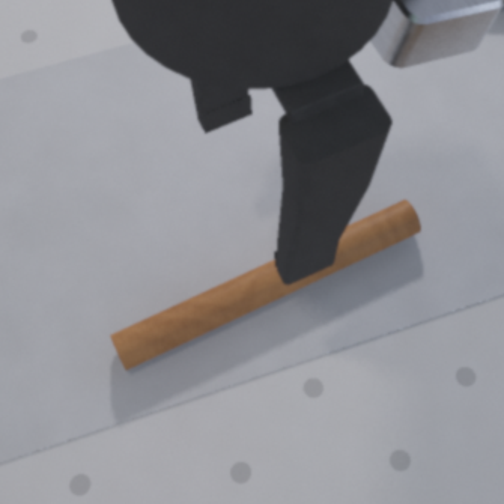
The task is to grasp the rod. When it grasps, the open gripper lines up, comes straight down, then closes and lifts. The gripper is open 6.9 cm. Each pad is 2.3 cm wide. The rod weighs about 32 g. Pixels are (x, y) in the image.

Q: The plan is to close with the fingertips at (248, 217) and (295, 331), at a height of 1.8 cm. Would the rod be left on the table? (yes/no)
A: yes
